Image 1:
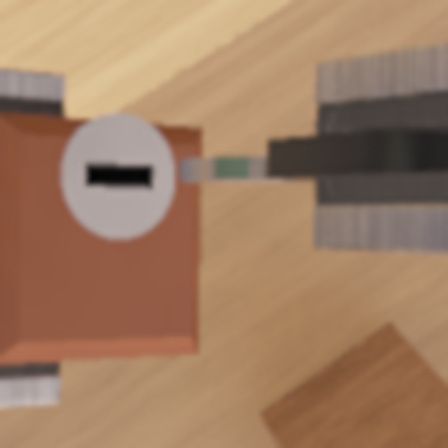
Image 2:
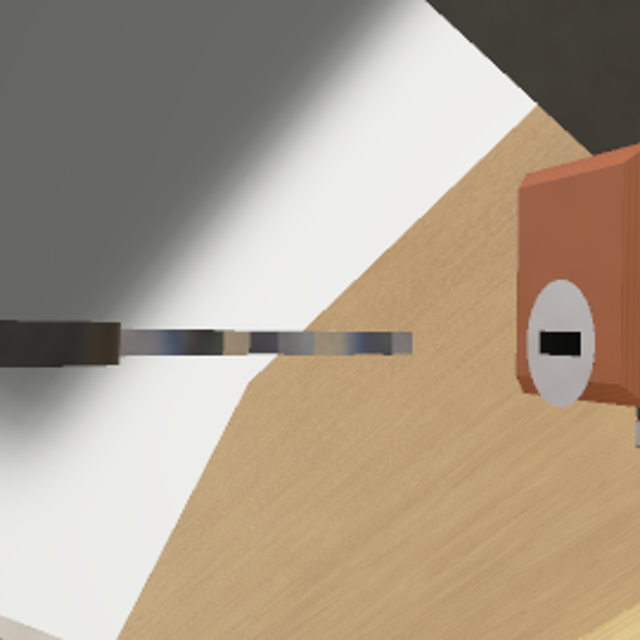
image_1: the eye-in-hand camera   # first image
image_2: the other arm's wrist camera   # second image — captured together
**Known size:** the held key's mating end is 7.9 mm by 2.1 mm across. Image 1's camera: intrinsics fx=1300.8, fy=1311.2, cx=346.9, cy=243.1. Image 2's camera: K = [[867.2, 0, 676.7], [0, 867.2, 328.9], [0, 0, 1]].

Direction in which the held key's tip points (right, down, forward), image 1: [-0.60, -0.02, 0.80]
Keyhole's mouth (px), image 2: (559, 343)
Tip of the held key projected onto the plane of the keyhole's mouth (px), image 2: (559, 343)
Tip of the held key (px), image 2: (407, 342)
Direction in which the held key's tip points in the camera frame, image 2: [0.77, 0.01, 0.64]
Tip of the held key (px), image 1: (198, 172)
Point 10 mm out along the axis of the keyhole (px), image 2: (475, 343)
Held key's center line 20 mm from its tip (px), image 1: (313, 166)
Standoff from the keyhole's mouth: 17.1 mm
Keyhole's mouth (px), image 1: (119, 175)
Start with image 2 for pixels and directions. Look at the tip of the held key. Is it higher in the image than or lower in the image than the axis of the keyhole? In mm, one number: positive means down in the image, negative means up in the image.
0.0
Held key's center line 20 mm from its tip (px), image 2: (170, 342)
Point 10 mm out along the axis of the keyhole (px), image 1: (163, 173)
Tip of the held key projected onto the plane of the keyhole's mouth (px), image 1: (119, 175)
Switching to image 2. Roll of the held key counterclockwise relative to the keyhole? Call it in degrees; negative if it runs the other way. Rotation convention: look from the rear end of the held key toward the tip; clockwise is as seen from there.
0
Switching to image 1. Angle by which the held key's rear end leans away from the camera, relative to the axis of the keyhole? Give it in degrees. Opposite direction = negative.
0
